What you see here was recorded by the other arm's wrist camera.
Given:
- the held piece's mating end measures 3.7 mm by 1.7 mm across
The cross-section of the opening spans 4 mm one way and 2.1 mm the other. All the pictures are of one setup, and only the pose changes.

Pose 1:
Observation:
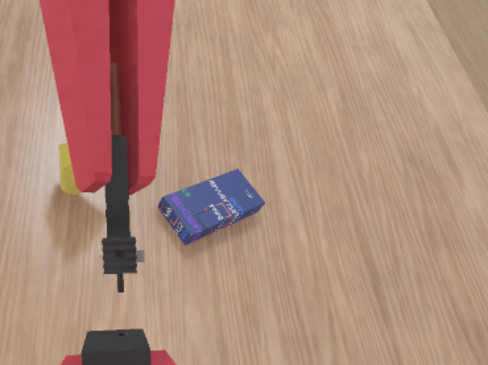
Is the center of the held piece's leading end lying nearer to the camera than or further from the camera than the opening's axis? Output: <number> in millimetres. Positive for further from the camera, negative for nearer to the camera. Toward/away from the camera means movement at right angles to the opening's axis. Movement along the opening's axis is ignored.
0
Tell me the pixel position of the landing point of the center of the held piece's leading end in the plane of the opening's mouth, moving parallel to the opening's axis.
(122, 334)

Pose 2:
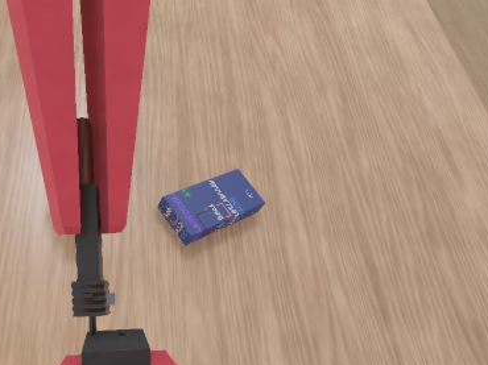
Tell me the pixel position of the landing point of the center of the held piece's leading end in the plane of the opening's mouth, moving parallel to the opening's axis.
(93, 335)

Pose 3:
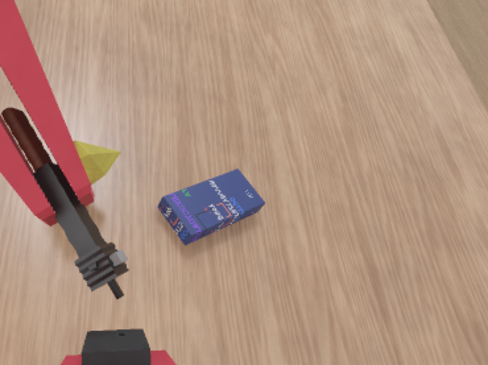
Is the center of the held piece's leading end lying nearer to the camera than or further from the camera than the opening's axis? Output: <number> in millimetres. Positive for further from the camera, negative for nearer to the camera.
+1
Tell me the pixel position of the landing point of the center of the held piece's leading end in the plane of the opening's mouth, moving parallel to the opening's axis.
(122, 333)

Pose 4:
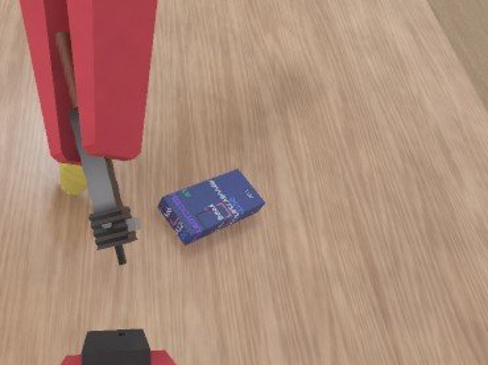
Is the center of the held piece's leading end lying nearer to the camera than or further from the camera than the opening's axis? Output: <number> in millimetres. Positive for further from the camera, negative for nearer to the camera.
-1
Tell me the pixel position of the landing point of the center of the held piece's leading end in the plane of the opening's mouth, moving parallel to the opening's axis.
(126, 334)

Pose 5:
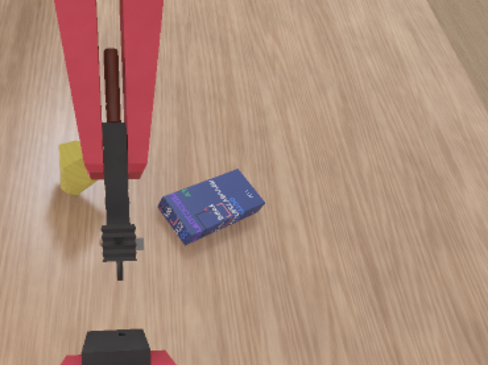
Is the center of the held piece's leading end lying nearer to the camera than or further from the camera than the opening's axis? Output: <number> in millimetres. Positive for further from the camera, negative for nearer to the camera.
0
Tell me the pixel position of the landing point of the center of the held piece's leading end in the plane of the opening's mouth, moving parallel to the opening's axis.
(122, 334)

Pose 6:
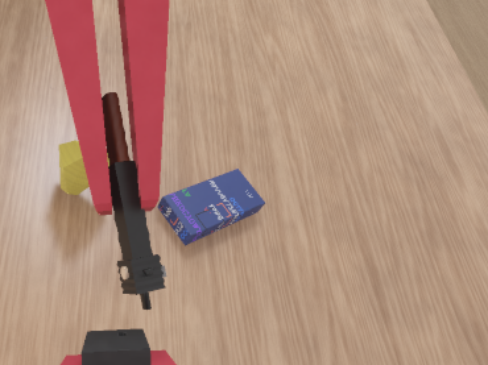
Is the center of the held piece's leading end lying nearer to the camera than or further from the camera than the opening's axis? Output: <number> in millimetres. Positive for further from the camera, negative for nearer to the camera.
+3
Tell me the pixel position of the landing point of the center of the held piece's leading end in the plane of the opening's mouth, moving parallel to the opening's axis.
(147, 330)

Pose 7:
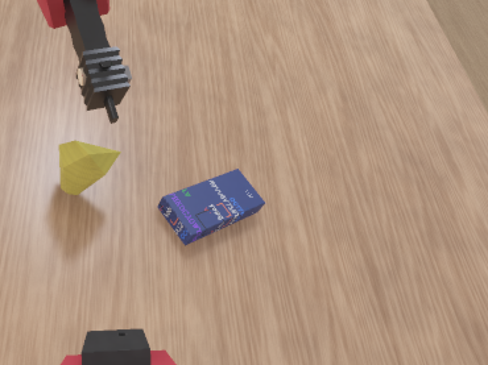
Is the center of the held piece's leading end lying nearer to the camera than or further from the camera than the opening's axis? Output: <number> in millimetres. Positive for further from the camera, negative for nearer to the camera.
-7
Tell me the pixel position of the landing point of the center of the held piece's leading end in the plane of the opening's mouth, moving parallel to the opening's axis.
(123, 339)

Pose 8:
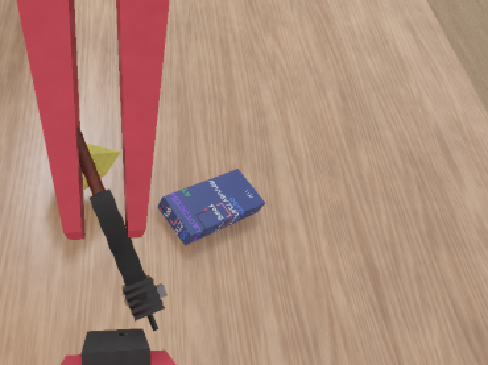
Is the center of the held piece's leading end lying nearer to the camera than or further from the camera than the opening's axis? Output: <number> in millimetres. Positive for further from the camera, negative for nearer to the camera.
+3
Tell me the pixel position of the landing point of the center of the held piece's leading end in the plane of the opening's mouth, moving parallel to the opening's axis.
(155, 330)
